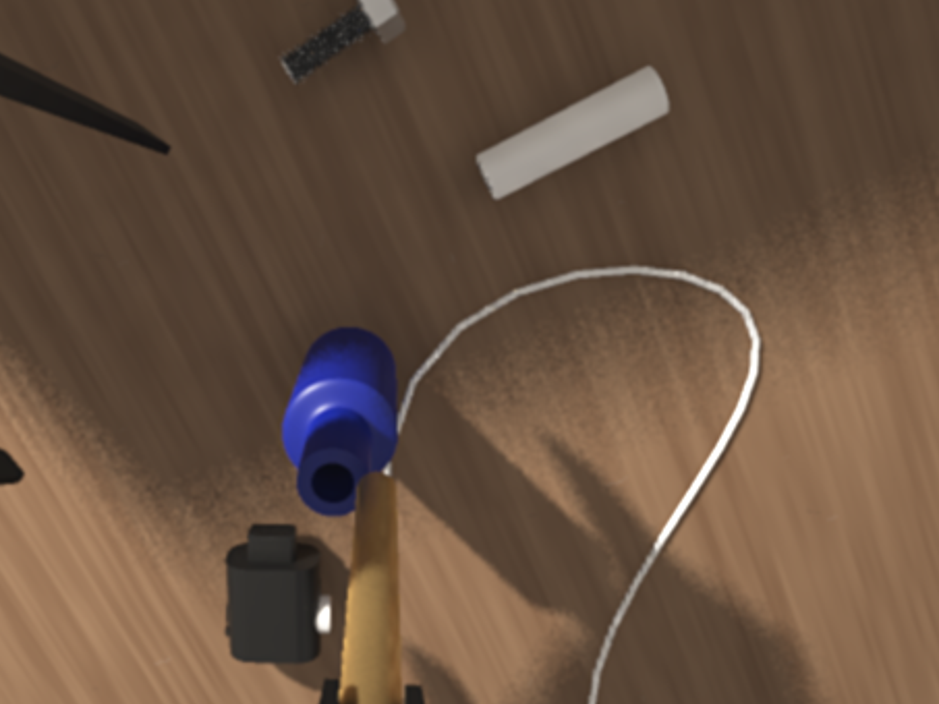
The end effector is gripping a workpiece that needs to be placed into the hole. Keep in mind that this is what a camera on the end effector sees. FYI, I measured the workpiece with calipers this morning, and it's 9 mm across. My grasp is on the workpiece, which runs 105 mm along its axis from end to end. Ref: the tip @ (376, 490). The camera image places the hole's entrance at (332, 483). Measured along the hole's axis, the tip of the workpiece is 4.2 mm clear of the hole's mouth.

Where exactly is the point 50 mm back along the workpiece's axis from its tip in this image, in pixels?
(373, 601)
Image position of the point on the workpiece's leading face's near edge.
(378, 471)
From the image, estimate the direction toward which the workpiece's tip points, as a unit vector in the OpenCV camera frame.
[0.06, -0.34, 0.94]
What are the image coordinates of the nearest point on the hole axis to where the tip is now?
(331, 490)
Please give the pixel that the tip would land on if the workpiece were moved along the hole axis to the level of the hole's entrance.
(377, 483)
